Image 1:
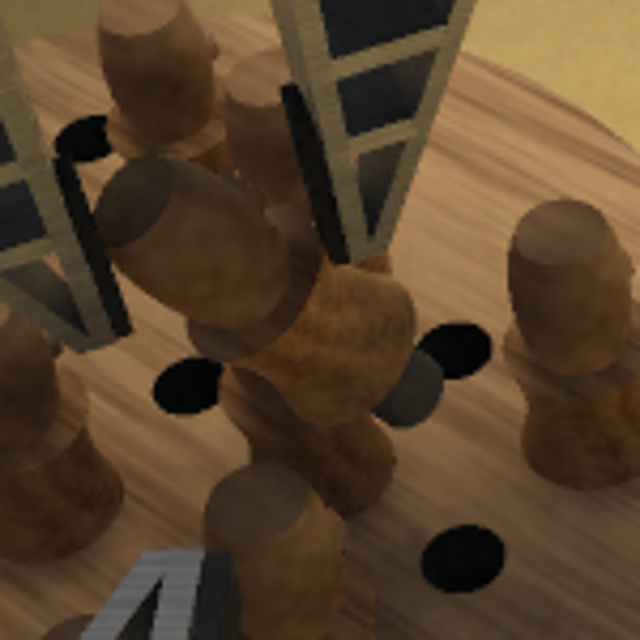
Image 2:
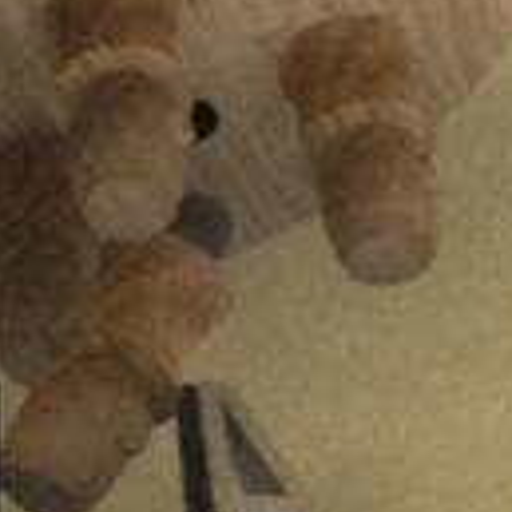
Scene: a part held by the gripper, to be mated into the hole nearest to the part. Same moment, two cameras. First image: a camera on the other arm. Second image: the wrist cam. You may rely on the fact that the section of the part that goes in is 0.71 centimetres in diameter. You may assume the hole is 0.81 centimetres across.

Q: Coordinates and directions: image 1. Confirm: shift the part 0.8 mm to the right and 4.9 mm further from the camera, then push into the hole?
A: Not yet. That move goes the wrong way. Tilt the part's rear end 28.5 degrees to the right and 4.6 degrees further from the camera, pivoting on its tip. Shift the part 0.8 mm to the right and 4.9 mm nearer to the camera. Then push it straight in.
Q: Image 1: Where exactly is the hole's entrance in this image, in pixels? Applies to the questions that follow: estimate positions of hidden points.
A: (463, 559)
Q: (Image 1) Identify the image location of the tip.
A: (413, 394)
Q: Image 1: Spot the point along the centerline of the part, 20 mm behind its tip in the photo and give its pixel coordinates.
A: (269, 294)
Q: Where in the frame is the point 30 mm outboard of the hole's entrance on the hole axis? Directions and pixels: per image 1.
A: (409, 341)
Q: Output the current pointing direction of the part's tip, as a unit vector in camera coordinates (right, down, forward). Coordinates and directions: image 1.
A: [0.53, 0.44, 0.72]
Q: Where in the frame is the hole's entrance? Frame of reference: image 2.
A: (184, 122)
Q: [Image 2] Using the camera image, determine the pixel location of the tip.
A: (202, 216)
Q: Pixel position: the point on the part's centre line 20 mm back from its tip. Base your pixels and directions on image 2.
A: (118, 358)
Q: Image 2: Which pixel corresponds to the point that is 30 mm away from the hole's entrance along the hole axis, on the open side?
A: (210, 337)
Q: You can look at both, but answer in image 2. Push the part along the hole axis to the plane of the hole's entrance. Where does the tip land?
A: (186, 91)
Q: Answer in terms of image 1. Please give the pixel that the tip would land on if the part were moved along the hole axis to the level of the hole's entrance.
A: (445, 522)
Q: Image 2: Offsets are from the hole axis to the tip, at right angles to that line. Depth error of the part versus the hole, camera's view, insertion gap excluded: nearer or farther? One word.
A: nearer
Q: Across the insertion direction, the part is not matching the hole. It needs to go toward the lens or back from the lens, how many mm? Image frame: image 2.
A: Back from the lens, 4.9 mm.
